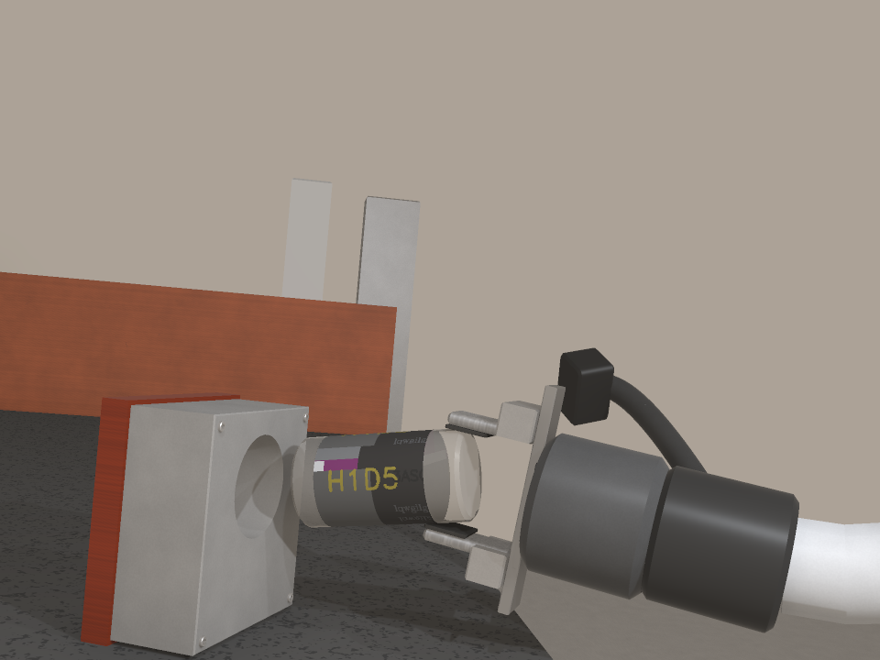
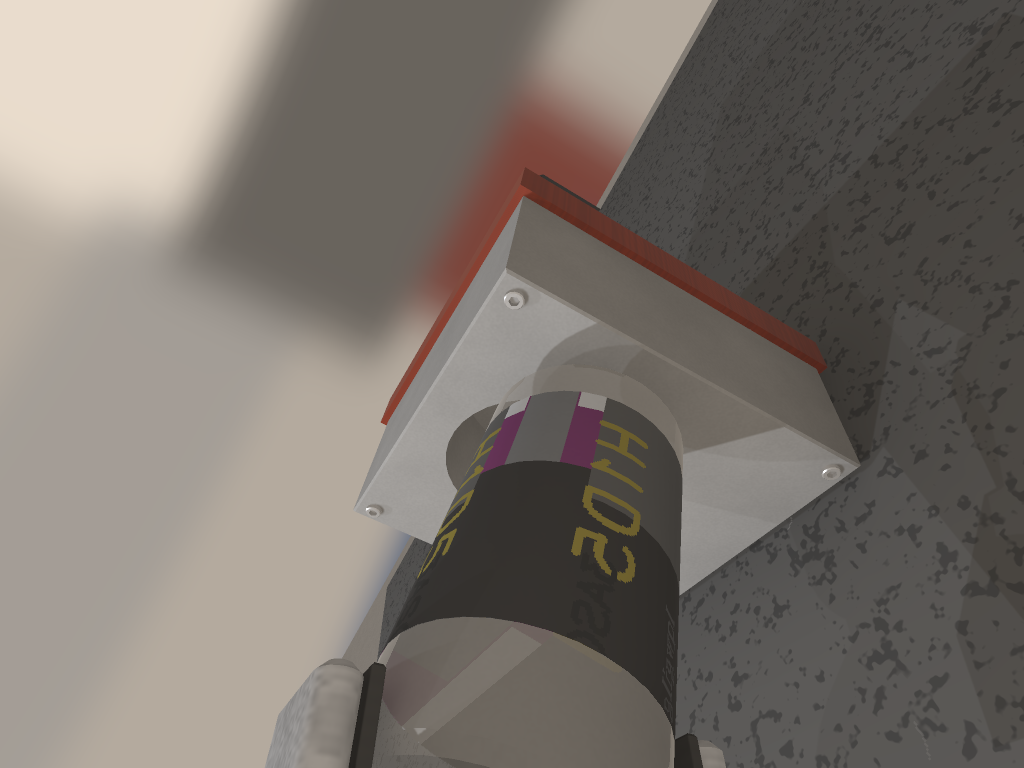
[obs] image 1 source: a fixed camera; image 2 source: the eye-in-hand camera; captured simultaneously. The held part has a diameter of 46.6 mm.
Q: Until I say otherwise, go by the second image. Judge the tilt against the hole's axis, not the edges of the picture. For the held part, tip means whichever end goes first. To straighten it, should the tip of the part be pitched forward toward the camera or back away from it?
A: The tip should be pitched forward toward the camera.
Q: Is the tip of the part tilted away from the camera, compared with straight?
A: Yes
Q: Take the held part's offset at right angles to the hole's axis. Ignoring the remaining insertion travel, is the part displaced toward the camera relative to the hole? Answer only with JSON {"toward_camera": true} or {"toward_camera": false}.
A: {"toward_camera": true}
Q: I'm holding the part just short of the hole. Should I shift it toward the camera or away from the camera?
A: I should shift it away from the camera.
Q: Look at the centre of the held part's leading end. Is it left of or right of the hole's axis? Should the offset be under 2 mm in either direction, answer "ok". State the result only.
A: Right
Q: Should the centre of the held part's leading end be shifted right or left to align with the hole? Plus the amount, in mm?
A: Left, 13 mm
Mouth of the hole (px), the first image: [260, 486]
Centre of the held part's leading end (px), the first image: [308, 482]
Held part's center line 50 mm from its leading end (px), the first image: [398, 477]
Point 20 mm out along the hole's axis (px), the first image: [296, 491]
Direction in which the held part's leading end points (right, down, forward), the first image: [-0.96, 0.09, 0.28]
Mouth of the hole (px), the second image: [534, 469]
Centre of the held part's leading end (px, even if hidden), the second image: [585, 442]
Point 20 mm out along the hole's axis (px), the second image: [528, 524]
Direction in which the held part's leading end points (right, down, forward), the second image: [0.24, -0.53, 0.82]
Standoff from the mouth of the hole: 13 mm
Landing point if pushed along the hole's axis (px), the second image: [586, 407]
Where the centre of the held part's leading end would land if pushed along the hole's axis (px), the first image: [284, 479]
